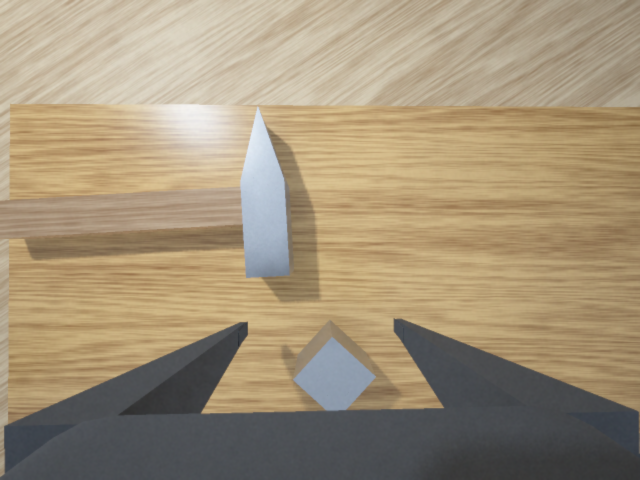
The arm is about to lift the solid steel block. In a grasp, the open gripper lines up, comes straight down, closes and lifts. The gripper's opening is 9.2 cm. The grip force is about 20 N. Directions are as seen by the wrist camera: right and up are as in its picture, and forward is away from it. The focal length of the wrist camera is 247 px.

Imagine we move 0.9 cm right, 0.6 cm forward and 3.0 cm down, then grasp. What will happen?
It's held firmly, and lifts cleanly.

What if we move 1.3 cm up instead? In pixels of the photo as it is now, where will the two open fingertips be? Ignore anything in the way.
[248, 307] and [393, 304]
